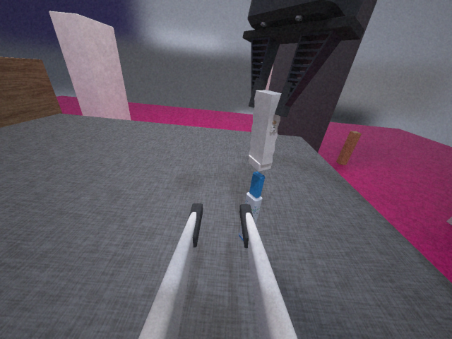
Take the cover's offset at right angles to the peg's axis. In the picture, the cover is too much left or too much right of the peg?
Too much left
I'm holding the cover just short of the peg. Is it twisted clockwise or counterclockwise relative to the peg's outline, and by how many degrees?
Clockwise, 12 degrees.
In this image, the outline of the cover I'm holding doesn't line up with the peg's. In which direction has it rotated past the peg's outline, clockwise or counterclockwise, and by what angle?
Clockwise, 12°.
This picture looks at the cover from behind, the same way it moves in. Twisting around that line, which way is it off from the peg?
Clockwise.
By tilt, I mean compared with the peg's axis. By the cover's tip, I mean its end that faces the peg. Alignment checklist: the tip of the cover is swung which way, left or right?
right
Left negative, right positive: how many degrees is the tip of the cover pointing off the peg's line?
3°
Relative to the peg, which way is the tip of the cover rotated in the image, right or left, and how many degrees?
Right, 3 degrees
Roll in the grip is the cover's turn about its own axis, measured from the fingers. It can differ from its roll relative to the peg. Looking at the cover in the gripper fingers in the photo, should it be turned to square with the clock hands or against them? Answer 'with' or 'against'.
against
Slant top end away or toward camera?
away
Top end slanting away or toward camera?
toward
